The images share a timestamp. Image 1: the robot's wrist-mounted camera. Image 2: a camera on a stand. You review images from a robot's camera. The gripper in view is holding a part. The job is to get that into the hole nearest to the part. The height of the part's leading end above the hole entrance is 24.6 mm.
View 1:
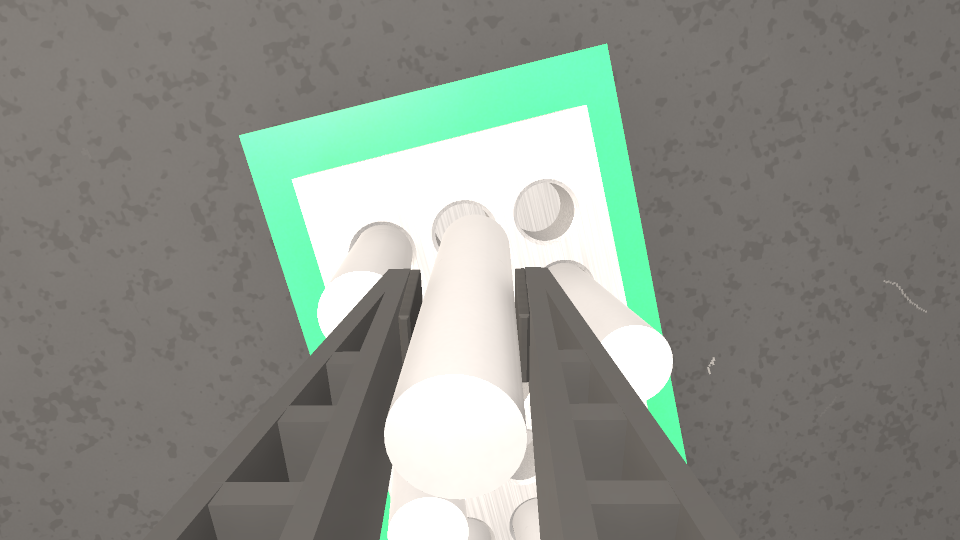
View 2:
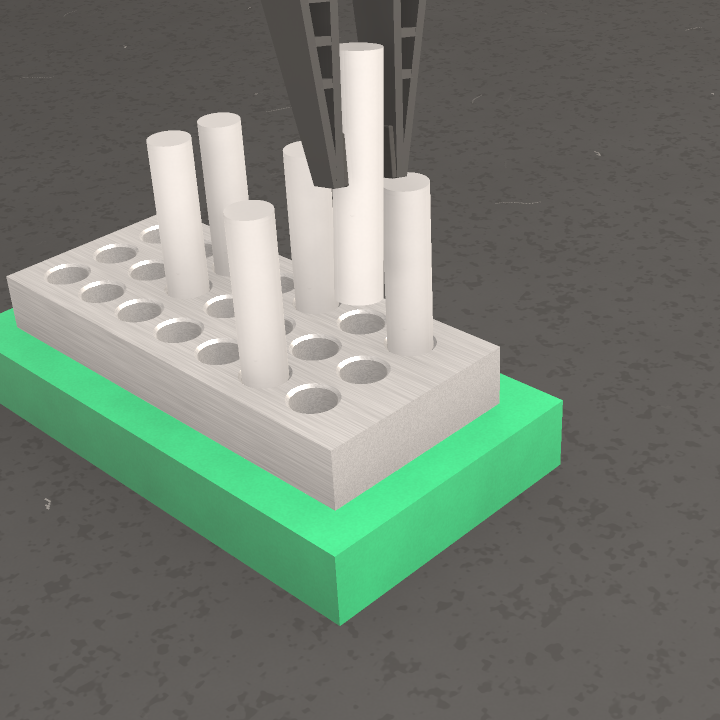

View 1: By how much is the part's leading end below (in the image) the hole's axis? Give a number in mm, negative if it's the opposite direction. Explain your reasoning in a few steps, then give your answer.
Tip at (475, 248), hole at (465, 233)
Gap along the axis ≈ 24.6 mm
Pushed straight in, it lands at (466, 231)
Its miss has a component of 2.5 px toward the top of the picture
Scale that way ≈ 4.1 px/mm
Offset = 2.5 / 4.1 = 0.6 mm
So: -0.6
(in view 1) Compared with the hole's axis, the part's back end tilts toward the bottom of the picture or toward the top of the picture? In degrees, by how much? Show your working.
Tip at (475, 248)
50 mm back along its center line: (464, 352)
If it were straight, that would be at (507, 314)
The difference has a component of 37.8 px toward the bottom of the picture
At about 7.55 px/mm, that's 37.8 / 7.55 = 5.0 mm
Its back end leans asin(5.0 / 50) = 6° that way, so its tip points toward the top of the picture
So: 6° down
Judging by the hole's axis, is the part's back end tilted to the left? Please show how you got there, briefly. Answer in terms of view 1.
Tip at (475, 248)
50 mm back along its center line: (464, 352)
If it were straight, that would be at (507, 314)
The difference has a component of 42.5 px to the left
At about 7.84 px/mm, that's 42.5 / 7.84 = 5.4 mm
Its back end leans asin(5.4 / 50) = 6° that way, so its tip points to the right
So: yes
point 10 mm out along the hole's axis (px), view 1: (467, 239)
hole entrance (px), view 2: (363, 369)
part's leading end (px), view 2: (359, 297)
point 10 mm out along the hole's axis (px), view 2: (361, 340)
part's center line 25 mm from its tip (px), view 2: (358, 211)
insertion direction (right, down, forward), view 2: [0.05, 0.86, 0.51]
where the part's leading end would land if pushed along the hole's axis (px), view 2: (363, 370)
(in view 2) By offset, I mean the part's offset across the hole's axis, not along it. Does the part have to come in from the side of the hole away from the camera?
No
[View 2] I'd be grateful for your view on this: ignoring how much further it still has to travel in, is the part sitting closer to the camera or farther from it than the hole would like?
closer
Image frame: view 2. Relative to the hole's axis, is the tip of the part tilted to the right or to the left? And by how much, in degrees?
2° left
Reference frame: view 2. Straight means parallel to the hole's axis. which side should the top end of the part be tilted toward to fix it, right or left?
left
